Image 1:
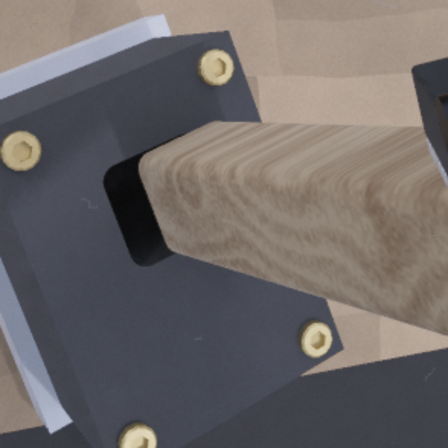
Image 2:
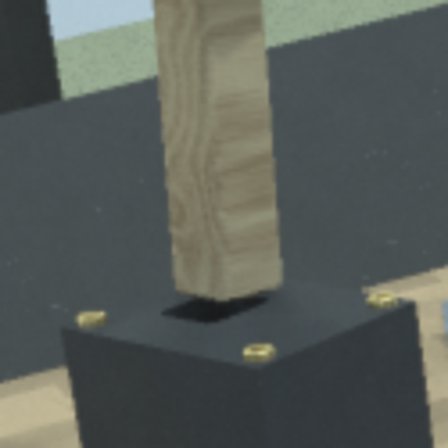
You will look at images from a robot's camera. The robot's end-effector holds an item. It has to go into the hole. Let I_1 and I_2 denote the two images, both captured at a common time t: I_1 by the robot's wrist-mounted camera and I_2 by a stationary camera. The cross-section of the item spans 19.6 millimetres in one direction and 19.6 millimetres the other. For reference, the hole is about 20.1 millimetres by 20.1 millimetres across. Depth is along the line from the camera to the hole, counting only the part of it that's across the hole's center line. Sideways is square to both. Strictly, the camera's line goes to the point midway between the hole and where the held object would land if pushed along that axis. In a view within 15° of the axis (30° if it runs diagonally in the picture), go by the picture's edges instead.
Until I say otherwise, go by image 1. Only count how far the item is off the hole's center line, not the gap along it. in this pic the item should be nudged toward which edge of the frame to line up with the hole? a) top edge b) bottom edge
b

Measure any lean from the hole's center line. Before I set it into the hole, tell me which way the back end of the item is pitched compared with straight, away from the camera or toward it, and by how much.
Away from the camera by 4°

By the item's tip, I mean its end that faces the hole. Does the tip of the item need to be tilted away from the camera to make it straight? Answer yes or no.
yes

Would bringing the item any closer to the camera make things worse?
No

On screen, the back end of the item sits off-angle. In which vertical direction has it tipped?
Up

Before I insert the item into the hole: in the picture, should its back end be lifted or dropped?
Dropped

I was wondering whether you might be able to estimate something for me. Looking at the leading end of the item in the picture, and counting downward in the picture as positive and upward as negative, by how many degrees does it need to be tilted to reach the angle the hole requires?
-3°
